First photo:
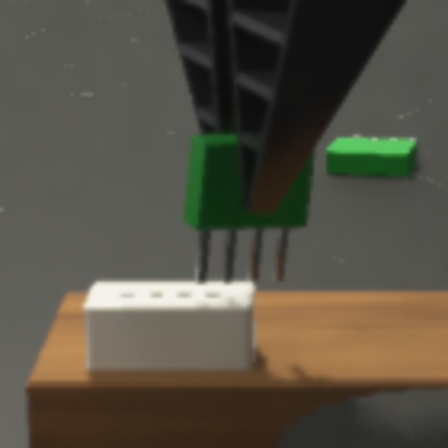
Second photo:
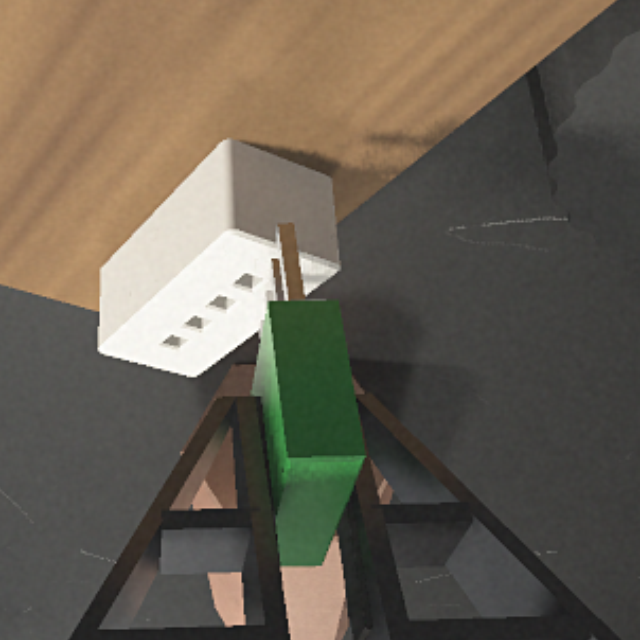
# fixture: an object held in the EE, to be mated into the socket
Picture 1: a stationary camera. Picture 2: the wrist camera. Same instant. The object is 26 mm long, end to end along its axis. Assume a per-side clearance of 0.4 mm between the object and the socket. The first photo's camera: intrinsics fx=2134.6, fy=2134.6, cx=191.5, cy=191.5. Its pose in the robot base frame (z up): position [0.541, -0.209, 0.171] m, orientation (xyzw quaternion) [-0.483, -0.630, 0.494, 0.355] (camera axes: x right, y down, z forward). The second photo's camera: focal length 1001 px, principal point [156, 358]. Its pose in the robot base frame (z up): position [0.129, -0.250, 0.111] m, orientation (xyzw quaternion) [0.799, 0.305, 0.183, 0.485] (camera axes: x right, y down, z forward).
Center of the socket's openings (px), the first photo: [170, 294]
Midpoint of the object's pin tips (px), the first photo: [239, 282]
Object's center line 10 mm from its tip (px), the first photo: [244, 228]
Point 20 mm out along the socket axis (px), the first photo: [166, 185]
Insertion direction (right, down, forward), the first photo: [0.03, 0.97, 0.26]
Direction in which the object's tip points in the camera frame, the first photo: [-0.09, 0.96, 0.25]
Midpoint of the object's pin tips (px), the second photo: [275, 279]
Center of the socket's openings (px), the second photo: [210, 314]
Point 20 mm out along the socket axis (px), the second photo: [214, 485]
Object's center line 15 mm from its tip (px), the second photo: [292, 407]
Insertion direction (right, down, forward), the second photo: [0.00, -0.89, 0.46]
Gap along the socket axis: 2 mm
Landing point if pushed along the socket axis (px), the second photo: [274, 261]
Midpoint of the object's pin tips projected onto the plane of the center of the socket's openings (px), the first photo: [239, 293]

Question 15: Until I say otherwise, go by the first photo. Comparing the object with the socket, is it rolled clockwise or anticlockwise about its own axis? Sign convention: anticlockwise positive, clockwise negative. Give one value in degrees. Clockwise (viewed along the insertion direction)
28.2

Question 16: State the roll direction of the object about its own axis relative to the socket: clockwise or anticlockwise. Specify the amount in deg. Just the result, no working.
28.2° anticlockwise

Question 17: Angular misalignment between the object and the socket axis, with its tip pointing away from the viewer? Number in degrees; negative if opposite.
-0.6

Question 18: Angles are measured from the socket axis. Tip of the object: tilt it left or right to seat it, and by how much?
Right by 7.0°

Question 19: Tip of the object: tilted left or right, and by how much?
Left by 7.0°

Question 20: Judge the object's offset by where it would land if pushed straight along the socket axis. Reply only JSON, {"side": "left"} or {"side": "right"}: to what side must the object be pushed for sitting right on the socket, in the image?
{"side": "left"}

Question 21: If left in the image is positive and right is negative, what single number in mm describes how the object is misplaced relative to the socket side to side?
-12 mm

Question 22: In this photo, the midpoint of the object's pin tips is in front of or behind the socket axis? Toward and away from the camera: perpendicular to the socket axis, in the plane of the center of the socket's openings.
In front
